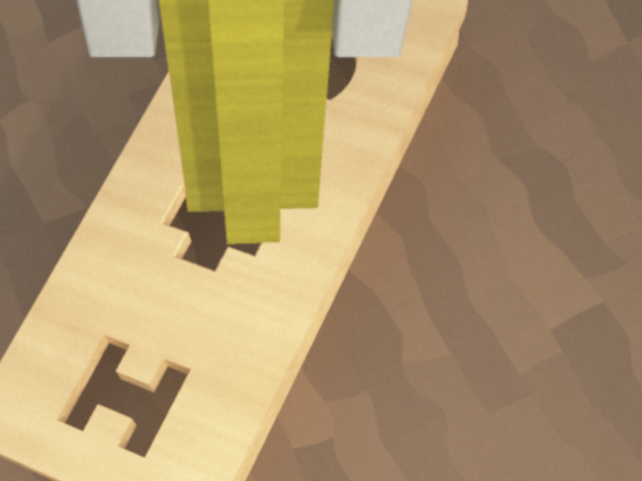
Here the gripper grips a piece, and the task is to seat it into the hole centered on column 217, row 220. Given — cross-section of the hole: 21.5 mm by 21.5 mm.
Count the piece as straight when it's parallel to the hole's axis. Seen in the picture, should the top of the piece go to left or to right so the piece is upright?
left

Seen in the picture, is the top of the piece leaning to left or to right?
right

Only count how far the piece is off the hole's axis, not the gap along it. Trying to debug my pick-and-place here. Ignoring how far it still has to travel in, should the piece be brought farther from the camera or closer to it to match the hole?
Farther

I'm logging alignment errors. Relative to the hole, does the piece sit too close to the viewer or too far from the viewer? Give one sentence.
It sits too close to the viewer.

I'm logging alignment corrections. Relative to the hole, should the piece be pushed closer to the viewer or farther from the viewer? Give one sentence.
It should be pushed farther from the viewer.

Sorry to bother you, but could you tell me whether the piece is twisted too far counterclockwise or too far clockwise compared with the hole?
Counterclockwise

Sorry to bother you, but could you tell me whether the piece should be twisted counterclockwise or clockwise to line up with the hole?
Clockwise

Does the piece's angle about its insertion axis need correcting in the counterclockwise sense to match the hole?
No.

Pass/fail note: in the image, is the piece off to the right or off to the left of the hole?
Off to the right

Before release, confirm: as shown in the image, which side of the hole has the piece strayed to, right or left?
Right
